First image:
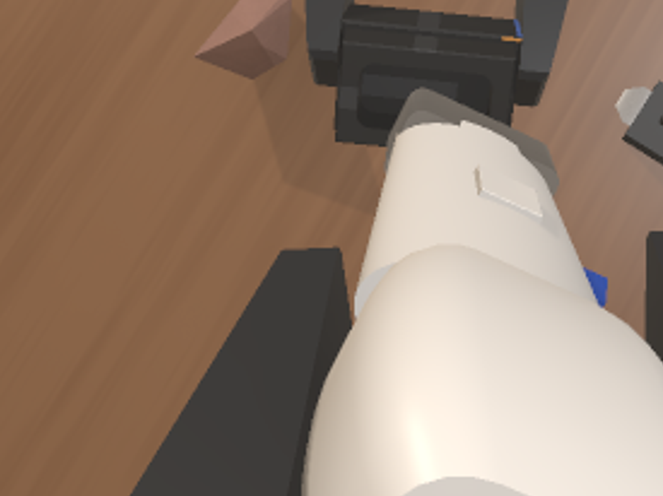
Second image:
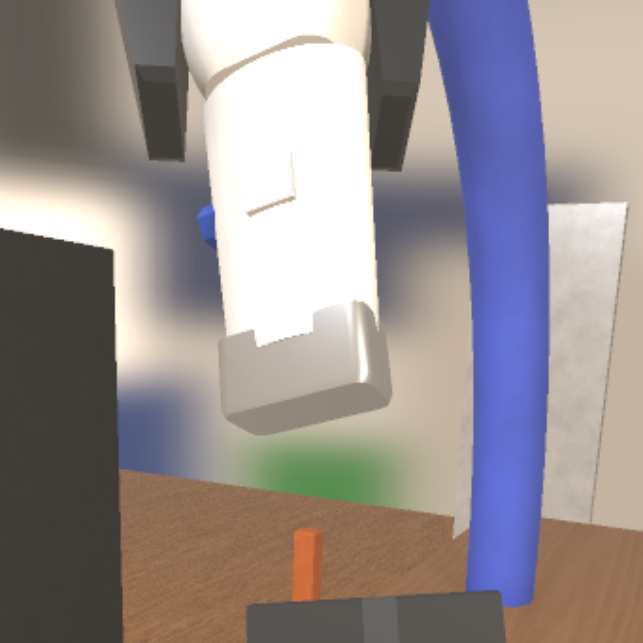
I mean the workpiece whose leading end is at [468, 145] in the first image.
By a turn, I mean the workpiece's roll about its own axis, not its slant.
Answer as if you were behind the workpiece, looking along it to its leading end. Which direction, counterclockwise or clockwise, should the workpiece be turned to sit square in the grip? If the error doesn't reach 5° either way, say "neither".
Counterclockwise
